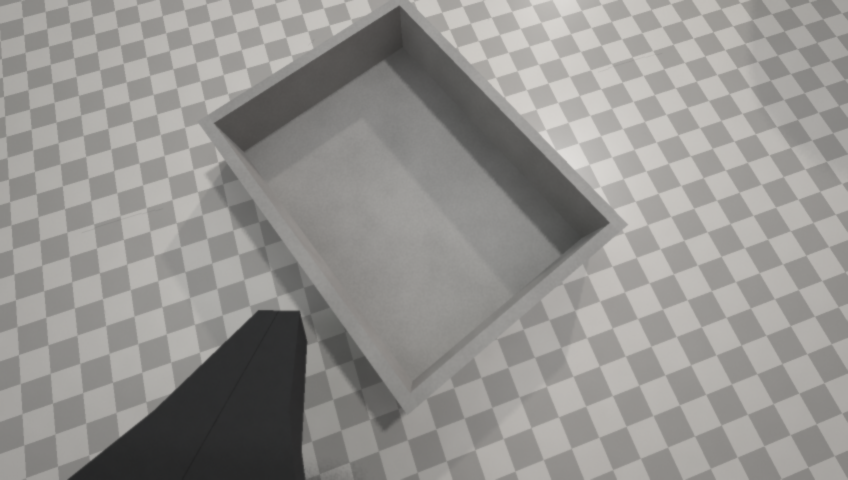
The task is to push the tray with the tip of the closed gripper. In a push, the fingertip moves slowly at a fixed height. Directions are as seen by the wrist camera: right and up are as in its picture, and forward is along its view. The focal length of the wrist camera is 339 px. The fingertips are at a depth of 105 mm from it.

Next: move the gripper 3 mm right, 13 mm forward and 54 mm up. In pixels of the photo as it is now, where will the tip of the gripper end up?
[307, 159]

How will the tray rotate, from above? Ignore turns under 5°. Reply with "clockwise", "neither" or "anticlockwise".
clockwise

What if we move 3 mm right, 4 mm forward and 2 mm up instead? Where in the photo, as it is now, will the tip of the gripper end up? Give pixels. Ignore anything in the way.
[299, 313]

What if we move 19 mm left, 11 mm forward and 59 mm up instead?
[241, 144]

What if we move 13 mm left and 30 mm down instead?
[241, 421]

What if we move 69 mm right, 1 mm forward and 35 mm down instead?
[505, 435]
